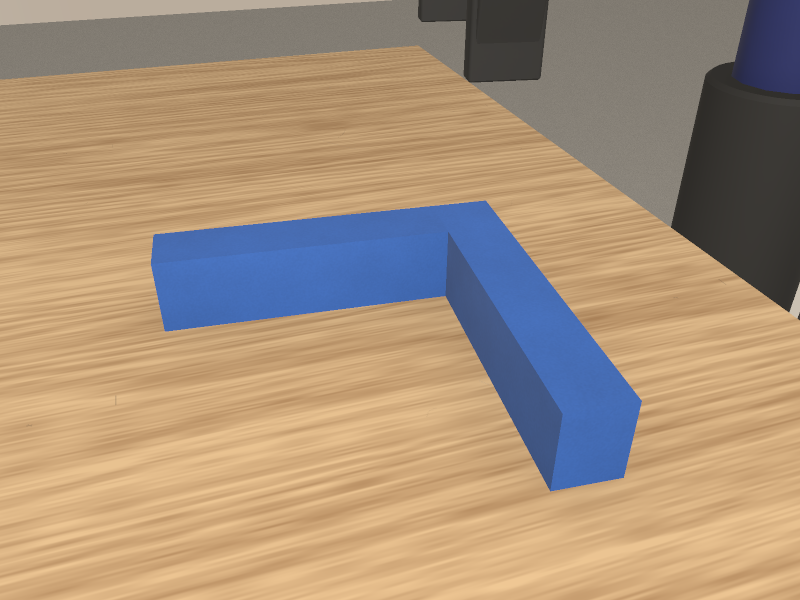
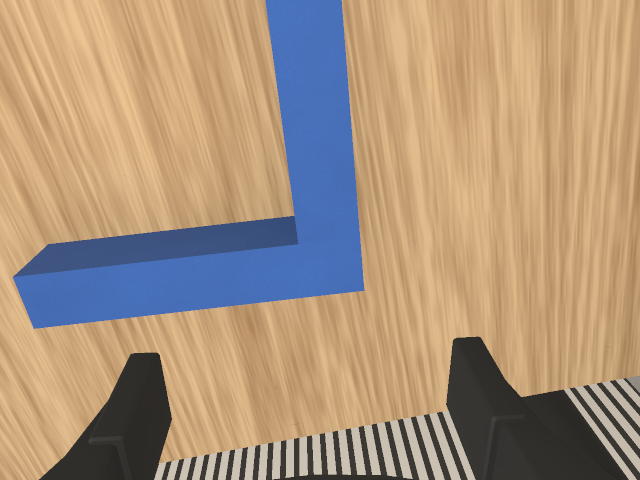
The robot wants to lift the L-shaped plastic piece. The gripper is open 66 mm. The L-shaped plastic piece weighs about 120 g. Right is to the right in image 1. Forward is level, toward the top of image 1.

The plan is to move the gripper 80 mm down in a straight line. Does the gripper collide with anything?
Yes.
